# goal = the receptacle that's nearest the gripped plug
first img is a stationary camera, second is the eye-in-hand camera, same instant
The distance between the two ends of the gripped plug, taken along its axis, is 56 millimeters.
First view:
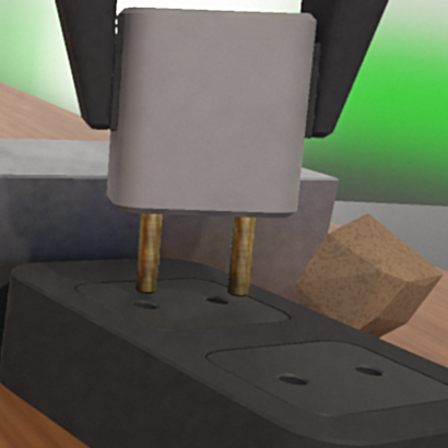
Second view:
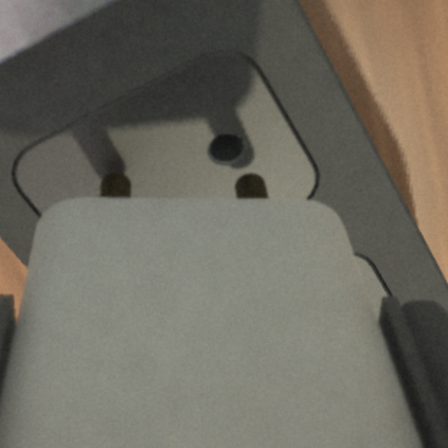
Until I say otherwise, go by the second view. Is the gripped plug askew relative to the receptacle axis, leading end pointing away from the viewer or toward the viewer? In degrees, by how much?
Away, 4°
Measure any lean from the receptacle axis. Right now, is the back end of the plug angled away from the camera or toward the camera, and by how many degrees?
Toward the camera, 4 degrees
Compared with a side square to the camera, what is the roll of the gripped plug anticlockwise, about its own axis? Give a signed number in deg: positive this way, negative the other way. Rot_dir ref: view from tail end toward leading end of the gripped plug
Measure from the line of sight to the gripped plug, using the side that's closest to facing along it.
-4
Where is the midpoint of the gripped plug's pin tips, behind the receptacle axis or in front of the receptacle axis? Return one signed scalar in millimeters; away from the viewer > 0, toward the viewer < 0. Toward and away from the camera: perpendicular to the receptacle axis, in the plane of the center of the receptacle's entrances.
0
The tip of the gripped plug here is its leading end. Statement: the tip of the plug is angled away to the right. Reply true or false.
true
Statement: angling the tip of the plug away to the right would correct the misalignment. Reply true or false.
false
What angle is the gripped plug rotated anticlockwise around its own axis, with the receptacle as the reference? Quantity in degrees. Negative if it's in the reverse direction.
-30
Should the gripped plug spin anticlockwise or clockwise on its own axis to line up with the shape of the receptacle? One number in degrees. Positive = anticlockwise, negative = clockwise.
30
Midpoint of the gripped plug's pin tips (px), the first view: (192, 293)
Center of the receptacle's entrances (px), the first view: (182, 302)
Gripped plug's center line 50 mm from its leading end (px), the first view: (212, 42)
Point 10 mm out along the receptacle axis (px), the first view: (190, 255)
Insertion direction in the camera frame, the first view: [-0.12, 0.94, 0.31]
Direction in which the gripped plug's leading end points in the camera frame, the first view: [-0.04, 0.97, 0.26]
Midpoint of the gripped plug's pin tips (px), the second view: (182, 183)
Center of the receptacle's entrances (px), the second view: (168, 178)
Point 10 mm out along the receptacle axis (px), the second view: (176, 225)
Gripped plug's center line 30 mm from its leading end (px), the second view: (193, 347)
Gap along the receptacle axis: 2 mm
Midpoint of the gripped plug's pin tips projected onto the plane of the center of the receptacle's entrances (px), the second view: (181, 175)
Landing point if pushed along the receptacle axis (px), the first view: (190, 302)
